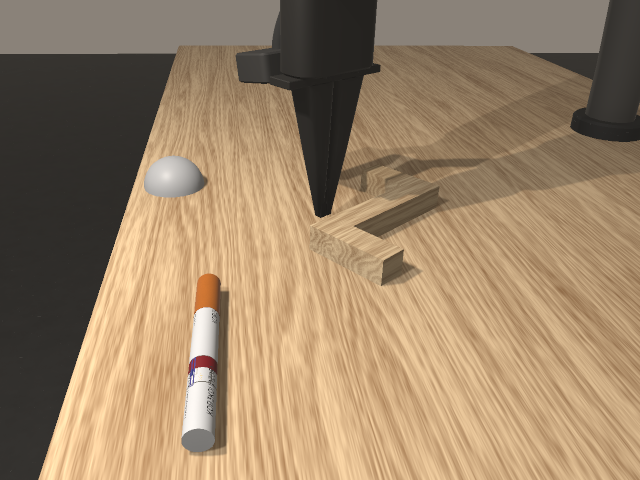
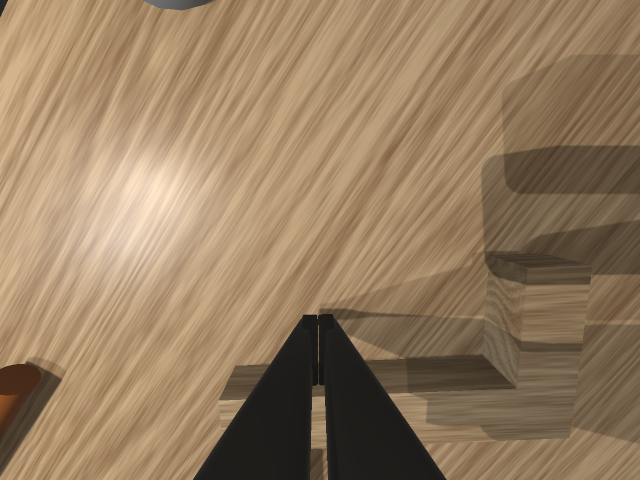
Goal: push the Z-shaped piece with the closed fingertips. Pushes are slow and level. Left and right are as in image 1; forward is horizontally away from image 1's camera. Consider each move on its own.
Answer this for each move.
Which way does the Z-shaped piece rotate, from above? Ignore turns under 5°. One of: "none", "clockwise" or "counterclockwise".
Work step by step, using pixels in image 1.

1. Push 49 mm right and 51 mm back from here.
Center of mass: (378, 215)
Path: (323, 214) to (384, 244)
Looking along the push, its line passes 32 mm right of the center of mass.
Pushing on the right turns it counterclockwise.
Answer: counterclockwise

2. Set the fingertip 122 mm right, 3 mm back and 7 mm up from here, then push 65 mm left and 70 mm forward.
Center of mass: (378, 215)
Path: (464, 212) to (381, 179)
Looking along the push, its line passes 54 mm right of the center of mass.
Pushing on the right turns it counterclockwise.
Answer: counterclockwise

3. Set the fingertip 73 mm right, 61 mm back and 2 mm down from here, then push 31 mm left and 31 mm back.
Center of mass: (378, 215)
Path: (416, 253) to (381, 273)
Looking along the push, its line passes 57 mm left of the center of mass.
Pushing on the left turns it clockwise.
Answer: clockwise

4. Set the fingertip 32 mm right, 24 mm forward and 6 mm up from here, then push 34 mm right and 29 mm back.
Center of mass: (378, 215)
Path: (358, 198) to (399, 213)
Looking along the push, its line passes 10 mm left of the center of mass.
Pushing on the left turns it clockwise.
Answer: clockwise

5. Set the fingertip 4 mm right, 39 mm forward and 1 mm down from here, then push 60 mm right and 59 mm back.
Center of mass: (378, 215)
Path: (327, 196) to (399, 227)
The line of the push goes through the center of mass.
That leaves almost no lever to turn it.
Answer: none

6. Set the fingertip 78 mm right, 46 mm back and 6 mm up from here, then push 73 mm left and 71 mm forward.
Center of mass: (378, 215)
Path: (421, 236) to (328, 196)
Looking along the push, its line passes 10 mm left of the center of mass.
Pushing on the left turns it clockwise.
Answer: clockwise
